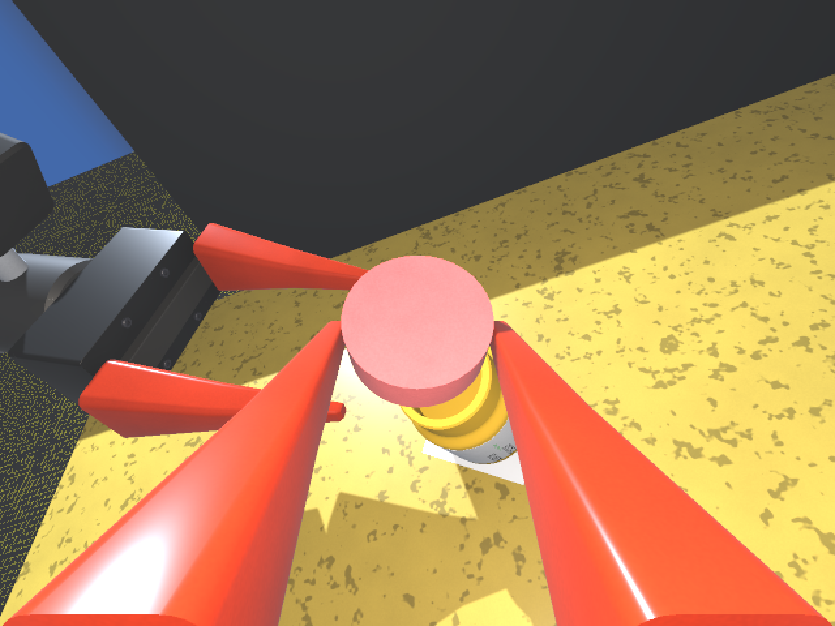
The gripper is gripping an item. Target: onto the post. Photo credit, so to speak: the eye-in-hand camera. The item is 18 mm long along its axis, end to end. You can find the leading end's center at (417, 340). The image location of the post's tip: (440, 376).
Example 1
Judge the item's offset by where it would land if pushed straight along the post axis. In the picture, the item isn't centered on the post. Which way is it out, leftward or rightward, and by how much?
Rightward, 6.4 mm
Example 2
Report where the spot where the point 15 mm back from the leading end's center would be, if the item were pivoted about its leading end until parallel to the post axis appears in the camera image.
(399, 324)
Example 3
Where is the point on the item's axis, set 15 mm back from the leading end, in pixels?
(417, 321)
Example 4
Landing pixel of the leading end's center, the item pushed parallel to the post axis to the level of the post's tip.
(454, 375)
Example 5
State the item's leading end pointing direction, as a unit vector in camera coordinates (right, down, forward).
[0.00, 0.50, 0.87]
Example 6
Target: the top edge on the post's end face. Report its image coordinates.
(439, 332)
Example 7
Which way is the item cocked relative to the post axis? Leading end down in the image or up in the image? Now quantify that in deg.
Down, 2°
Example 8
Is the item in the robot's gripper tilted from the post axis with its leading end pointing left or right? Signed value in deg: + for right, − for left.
-24
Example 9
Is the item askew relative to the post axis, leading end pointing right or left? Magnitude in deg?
Left, 24°
